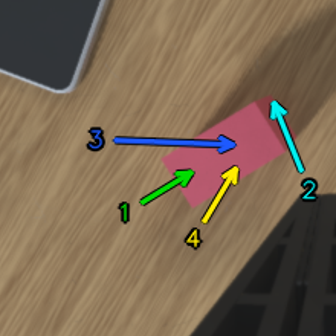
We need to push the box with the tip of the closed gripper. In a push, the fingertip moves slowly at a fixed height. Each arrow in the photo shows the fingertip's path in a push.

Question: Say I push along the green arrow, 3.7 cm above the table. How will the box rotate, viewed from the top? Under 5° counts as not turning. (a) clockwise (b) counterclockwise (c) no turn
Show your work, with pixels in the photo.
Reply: The push goes from [142, 202] to [190, 172].
In the photo, it goes mostly right.
The center of mass is at [234, 147]. Projected to the push's height, it's at [230, 150].
The push's line passes through the center of mass.
Pushing right, through the center of mass, slides it with almost no turn.
Answer: c
